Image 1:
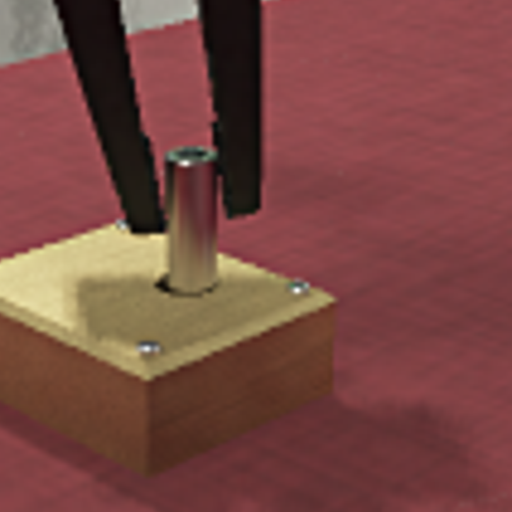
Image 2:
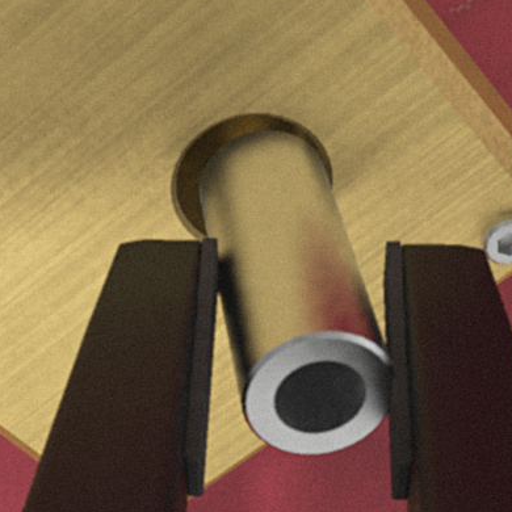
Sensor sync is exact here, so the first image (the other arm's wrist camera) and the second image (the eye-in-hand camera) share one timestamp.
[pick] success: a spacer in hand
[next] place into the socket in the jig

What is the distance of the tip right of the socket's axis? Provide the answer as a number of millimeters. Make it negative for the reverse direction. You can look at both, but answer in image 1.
0.9

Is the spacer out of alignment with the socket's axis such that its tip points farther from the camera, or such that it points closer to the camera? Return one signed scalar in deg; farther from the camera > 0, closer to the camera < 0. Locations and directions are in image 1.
-0.1
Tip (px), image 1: [191, 282]
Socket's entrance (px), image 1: [186, 283]
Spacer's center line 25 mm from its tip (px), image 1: [191, 165]
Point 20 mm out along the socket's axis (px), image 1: [186, 190]
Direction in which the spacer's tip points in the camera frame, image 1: [0.01, 0.90, 0.43]
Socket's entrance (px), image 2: [252, 186]
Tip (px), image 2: [263, 187]
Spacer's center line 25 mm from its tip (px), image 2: [314, 376]
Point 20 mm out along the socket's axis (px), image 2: [289, 331]
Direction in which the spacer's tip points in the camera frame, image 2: [-0.15, -0.59, 0.79]
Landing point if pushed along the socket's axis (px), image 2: [263, 186]
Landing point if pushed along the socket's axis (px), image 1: [191, 283]
